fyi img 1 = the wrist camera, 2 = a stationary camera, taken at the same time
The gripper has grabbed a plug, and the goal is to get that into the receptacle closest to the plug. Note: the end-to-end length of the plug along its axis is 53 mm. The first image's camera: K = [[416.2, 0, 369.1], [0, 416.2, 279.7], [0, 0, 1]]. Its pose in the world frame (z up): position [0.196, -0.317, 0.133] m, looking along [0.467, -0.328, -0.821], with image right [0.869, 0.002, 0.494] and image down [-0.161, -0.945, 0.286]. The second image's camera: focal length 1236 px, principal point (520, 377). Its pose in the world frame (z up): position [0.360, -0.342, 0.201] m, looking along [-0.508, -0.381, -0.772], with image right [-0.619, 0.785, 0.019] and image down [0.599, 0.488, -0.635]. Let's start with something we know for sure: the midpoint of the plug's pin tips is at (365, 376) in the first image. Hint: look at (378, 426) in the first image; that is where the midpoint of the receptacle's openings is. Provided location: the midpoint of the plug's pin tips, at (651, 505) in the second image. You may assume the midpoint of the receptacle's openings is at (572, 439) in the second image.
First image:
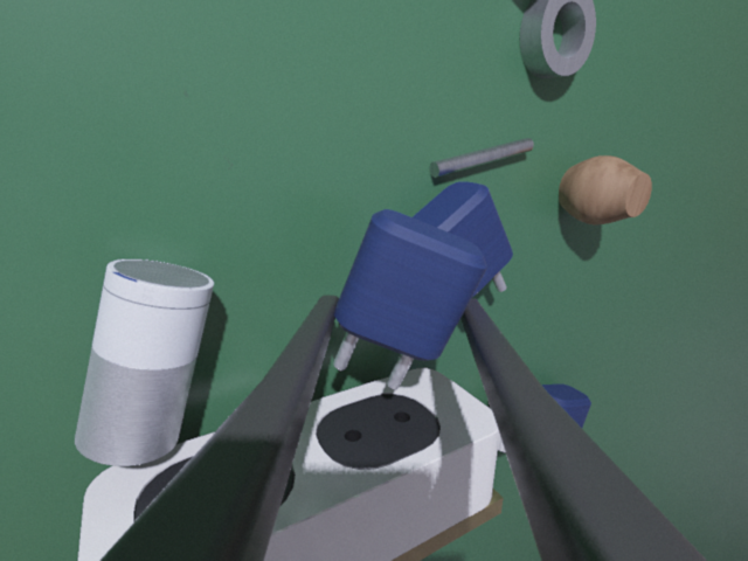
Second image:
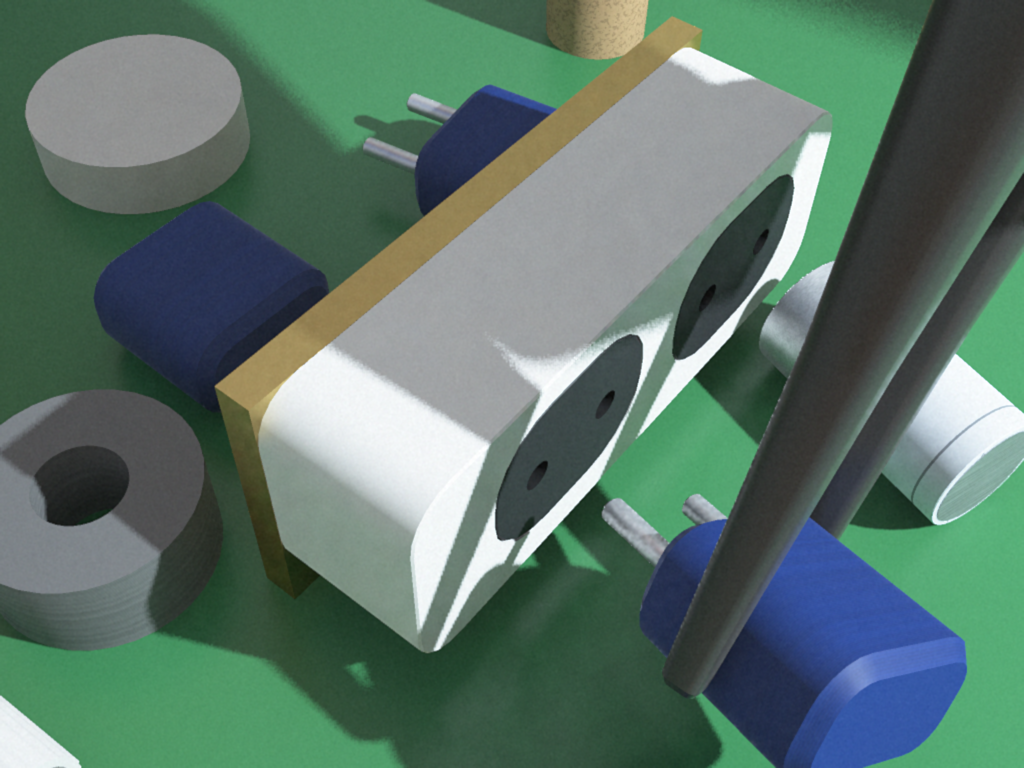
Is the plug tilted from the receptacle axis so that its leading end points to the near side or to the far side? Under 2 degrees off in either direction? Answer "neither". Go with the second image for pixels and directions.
far side
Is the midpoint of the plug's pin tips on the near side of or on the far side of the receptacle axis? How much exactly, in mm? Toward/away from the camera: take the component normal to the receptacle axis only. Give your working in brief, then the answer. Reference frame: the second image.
The second image: leading end at (651, 505), receptacle at (572, 439)
The first image: leading end at (365, 376), receptacle at (378, 426)
Let g be the gap along the axis, d the offset away from the second image's camera, and s the offset downward in the second image
s ≈ 2.2 mm
In the second image it looks 17.1 mm out along the axis: 0.95 g + 0.32 d = 17.1
In the first image it looks -4.3 mm across the axis (right is positive): -0.89 d + 0.46 s = -4.3
Solving: g = 16.0 mm, d = 6.0 mm
So: 6.0 mm to the far side
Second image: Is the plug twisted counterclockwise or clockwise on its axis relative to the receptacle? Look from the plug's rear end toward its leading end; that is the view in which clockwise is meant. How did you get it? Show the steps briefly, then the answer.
Across its leading end, its midline runs from (647, 515) to (656, 494)
Matched to the receptacle, that would run from (652, 513) to (650, 496)
So it's rolled about 33° clockwise
So: clockwise
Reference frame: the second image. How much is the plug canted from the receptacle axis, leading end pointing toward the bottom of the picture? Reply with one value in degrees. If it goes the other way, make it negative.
-8
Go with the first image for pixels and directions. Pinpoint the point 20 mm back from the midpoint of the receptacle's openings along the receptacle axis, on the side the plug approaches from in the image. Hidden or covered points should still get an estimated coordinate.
(378, 373)
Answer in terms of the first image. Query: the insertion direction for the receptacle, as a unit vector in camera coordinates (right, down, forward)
[0.00, 0.94, 0.33]
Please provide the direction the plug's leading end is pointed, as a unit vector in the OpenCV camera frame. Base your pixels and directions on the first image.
[-0.36, 0.86, 0.35]
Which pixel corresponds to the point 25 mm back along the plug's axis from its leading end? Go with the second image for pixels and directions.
(753, 596)
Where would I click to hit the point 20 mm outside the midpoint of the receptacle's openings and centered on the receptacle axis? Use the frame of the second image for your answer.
(671, 501)
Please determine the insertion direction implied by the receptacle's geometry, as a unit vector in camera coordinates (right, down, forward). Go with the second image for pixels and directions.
[-0.79, -0.49, 0.38]
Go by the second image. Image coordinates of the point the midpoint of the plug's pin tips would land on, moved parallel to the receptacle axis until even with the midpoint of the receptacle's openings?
(574, 456)
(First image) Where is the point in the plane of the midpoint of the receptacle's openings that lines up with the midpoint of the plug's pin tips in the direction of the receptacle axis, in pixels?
(365, 416)
